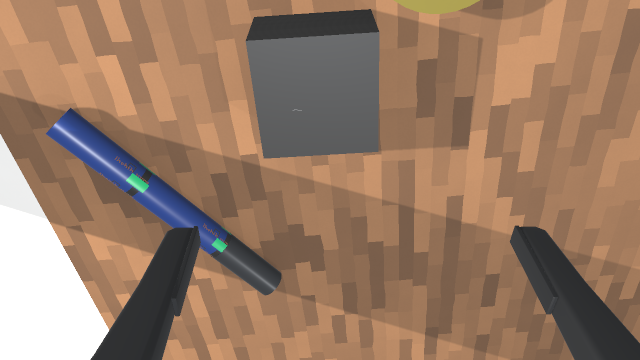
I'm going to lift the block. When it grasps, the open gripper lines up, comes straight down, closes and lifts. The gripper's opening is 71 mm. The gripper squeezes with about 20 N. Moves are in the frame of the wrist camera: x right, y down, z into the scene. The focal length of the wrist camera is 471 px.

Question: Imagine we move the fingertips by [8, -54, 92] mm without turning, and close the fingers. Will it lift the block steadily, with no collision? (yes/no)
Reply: no

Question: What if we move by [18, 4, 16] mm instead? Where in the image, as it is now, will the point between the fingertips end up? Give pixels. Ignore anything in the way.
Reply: [419, 243]

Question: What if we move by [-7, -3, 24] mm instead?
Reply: [324, 213]
